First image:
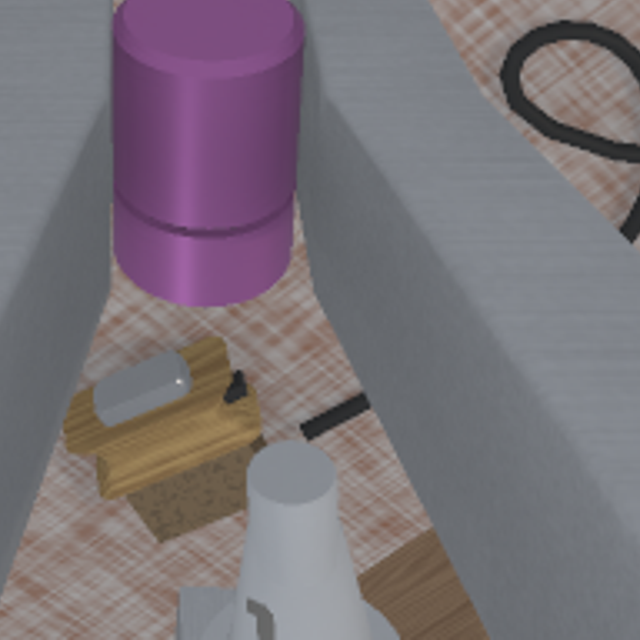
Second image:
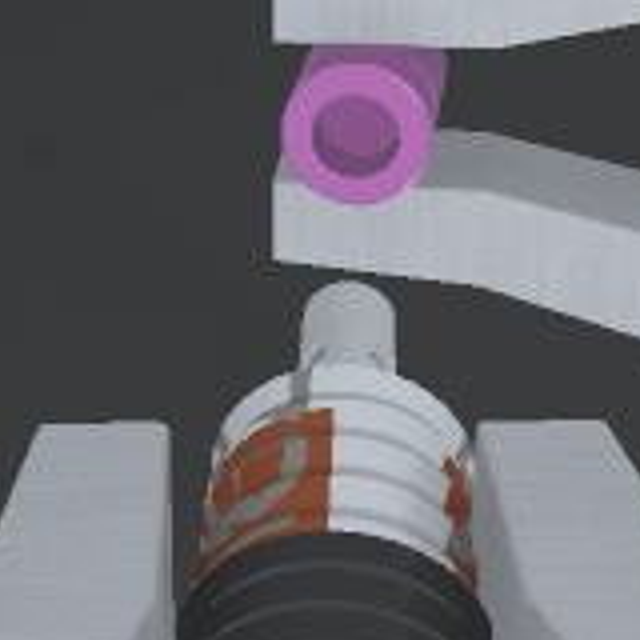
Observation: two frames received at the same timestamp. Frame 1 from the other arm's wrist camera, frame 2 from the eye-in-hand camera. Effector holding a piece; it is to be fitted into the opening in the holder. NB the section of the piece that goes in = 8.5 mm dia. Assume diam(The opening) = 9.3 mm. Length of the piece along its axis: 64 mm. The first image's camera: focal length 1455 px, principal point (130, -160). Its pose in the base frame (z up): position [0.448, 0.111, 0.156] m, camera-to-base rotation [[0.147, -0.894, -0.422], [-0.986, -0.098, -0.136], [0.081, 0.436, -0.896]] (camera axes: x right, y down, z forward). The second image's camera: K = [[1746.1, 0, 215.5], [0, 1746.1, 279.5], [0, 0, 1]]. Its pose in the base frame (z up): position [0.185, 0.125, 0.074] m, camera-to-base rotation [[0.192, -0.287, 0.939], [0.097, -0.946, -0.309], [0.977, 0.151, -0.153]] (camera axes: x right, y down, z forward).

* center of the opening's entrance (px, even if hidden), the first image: (202, 247)
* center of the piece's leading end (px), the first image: (291, 471)
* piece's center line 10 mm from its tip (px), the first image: (295, 554)
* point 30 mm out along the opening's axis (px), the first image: (195, 492)
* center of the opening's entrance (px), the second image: (355, 136)
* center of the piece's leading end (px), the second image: (349, 319)
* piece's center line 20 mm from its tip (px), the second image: (343, 443)
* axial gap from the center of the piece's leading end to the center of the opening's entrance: 24.6 mm
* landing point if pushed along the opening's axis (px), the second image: (375, 215)
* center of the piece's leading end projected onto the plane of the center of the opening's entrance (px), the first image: (304, 265)
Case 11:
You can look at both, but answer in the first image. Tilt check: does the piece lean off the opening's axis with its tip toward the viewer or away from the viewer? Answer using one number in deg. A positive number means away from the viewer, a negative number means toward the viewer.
5
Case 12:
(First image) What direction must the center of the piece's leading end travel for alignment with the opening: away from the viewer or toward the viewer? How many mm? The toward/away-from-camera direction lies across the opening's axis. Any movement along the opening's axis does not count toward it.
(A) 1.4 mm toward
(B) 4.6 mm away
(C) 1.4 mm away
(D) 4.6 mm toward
C
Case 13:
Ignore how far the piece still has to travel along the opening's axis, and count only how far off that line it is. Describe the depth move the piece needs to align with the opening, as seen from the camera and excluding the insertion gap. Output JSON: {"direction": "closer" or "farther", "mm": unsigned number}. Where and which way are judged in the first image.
{"direction": "farther", "mm": 1.4}
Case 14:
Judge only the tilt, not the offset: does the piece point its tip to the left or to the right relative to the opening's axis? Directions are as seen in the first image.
left
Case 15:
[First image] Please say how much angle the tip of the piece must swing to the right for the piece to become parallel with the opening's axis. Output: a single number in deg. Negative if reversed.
5
